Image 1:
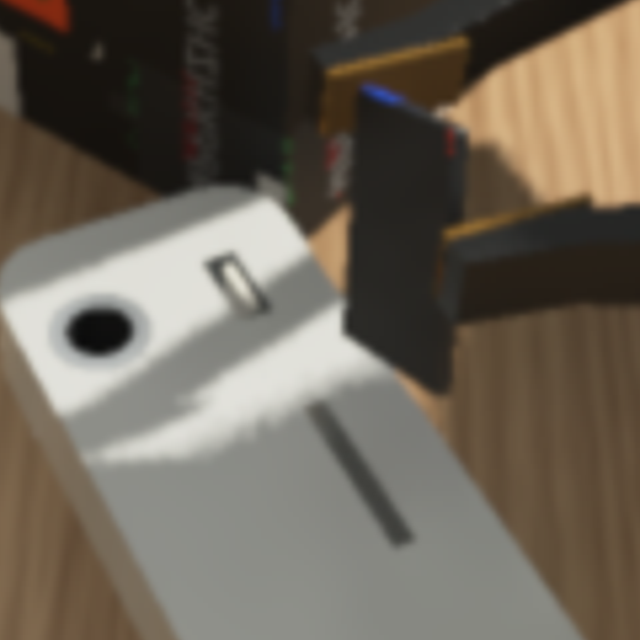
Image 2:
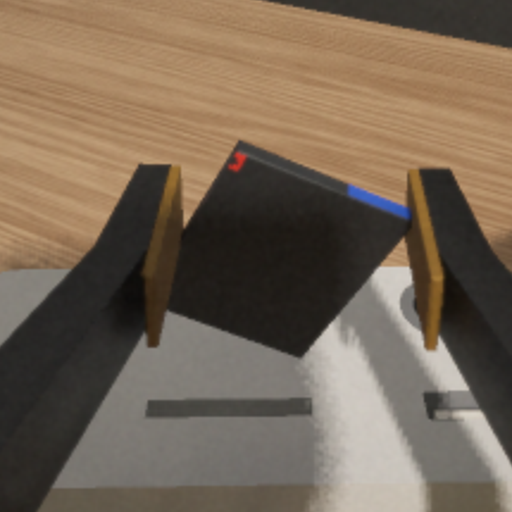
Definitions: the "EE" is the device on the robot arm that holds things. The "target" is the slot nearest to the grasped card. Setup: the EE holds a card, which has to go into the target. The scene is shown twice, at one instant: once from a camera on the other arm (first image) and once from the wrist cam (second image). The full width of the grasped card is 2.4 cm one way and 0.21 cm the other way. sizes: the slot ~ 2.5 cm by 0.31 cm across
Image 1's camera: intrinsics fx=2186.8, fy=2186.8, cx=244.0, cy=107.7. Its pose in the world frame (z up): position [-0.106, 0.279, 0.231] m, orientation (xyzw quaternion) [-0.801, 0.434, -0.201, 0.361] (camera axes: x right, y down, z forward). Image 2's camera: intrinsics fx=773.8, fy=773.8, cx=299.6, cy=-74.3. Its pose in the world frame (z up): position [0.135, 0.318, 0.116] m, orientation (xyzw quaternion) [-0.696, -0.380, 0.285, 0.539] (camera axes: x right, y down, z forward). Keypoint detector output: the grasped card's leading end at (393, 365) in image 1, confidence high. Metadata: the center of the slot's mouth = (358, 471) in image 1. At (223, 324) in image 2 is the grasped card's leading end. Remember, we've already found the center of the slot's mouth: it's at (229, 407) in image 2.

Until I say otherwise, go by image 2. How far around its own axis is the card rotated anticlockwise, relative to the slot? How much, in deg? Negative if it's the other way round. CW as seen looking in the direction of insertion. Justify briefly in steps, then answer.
Across its leading end, its midline runs from (144, 296) to (300, 352)
Matched to the slot, that would run from (143, 298) to (300, 350)
So it's rolled about 2° clockwise
=> -2

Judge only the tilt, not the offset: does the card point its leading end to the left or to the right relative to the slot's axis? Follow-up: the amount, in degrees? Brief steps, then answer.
Leading end at (223, 324)
30 mm back along its center line: (321, 191)
If it were straight, that would be at (221, 132)
The difference has a component of 96.1 px to the right
At about 7.94 px/mm, that's 96.1 / 7.94 = 12.1 mm
Its upper end leans asin(12.1 / 30) = 24° that way, so its leading end points to the left
=> 24 degrees left

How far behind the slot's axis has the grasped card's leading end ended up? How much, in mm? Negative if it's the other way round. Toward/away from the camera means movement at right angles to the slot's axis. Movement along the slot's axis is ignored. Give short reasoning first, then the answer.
Image 2: leading end at (223, 324), slot at (229, 407)
Image 1: leading end at (393, 365), slot at (358, 471)
Let g be the gap along the axis, d the offset away from image 2's camera, and s the offset to the right in image 2
s ≈ -0.7 mm
In image 2 it looks 9.9 mm out along the axis: 0.69 g + 0.73 d = 9.9
In image 1 it looks 13.0 mm out along the axis: 0.64 g - 0.44 d + 0.63 s = 13.0
Solving: g = 18.4 mm, d = -3.8 mm
=> -3.8

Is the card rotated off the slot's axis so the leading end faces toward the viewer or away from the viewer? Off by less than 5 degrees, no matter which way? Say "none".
Away

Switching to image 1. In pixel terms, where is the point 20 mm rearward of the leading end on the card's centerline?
(404, 205)

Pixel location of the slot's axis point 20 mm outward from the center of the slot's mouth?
(365, 364)

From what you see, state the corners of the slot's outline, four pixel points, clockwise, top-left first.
(302, 407), (324, 399), (417, 539), (394, 548)

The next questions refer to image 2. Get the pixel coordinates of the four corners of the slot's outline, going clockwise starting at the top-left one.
(147, 399), (312, 398), (313, 415), (144, 417)

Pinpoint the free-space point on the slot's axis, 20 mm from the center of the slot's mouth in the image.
(228, 295)

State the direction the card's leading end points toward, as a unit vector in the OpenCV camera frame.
[-0.44, 0.78, 0.45]

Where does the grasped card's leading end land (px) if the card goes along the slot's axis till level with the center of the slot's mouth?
(225, 430)

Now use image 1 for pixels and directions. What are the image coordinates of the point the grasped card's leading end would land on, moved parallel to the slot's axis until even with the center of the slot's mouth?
(386, 463)
